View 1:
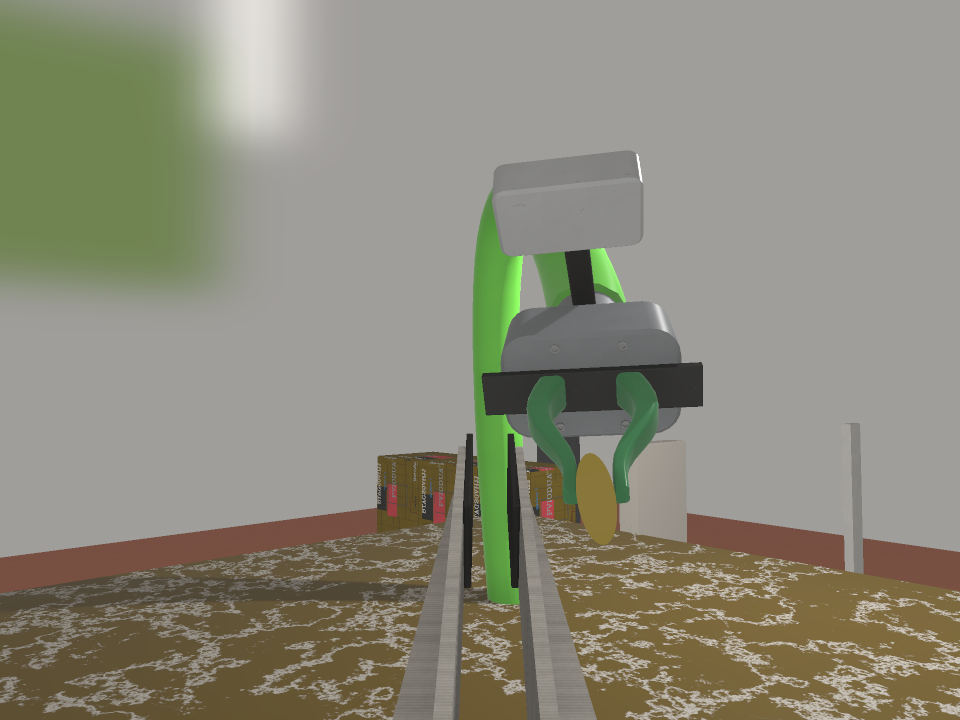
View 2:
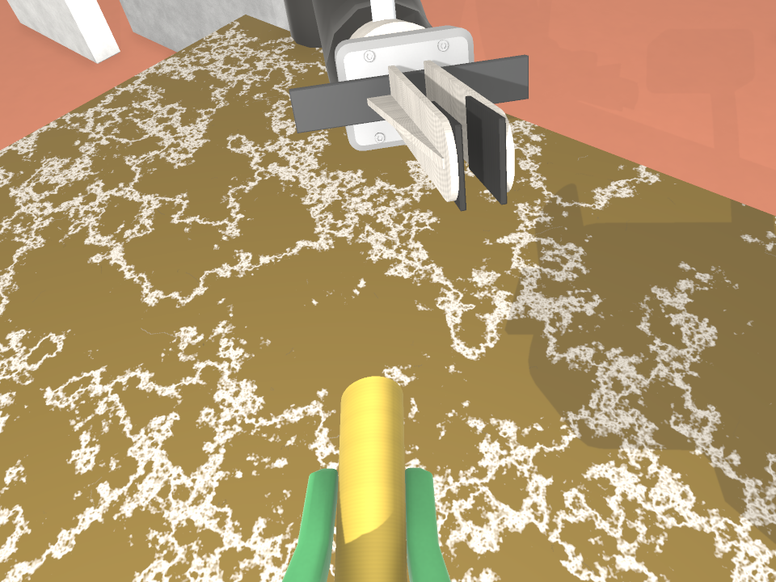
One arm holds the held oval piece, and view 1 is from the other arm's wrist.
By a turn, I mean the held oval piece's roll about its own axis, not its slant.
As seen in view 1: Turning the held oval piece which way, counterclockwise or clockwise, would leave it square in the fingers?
clockwise

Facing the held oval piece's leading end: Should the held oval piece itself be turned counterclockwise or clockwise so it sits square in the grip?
clockwise

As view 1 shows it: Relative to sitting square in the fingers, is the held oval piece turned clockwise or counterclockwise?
counterclockwise
